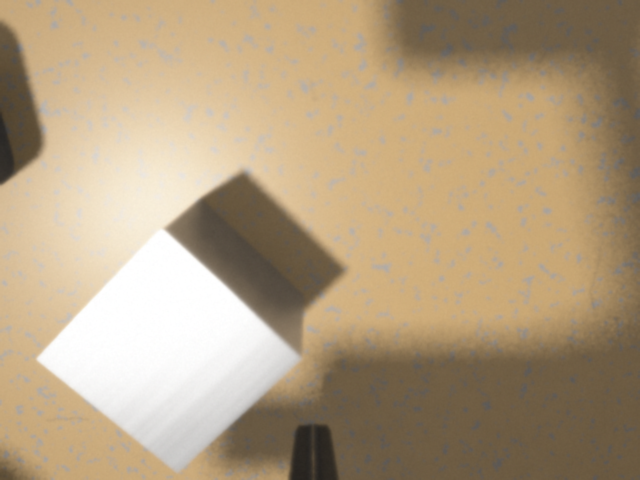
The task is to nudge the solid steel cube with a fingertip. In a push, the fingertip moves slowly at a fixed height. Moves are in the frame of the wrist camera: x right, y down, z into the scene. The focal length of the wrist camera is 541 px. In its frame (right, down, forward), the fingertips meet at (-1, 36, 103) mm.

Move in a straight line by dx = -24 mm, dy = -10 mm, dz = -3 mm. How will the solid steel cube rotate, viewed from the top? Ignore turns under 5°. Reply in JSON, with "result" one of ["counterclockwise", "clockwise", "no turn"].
{"result": "clockwise"}

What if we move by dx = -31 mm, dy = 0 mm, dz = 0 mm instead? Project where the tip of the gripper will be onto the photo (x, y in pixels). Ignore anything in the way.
(150, 431)
